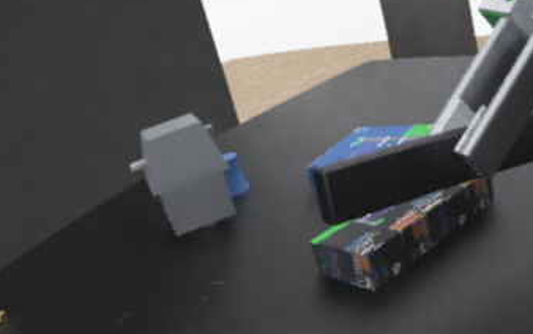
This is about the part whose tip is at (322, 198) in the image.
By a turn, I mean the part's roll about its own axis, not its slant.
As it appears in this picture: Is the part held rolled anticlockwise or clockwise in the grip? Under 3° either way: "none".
anticlockwise
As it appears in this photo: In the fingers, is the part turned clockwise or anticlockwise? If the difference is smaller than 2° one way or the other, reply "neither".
anticlockwise
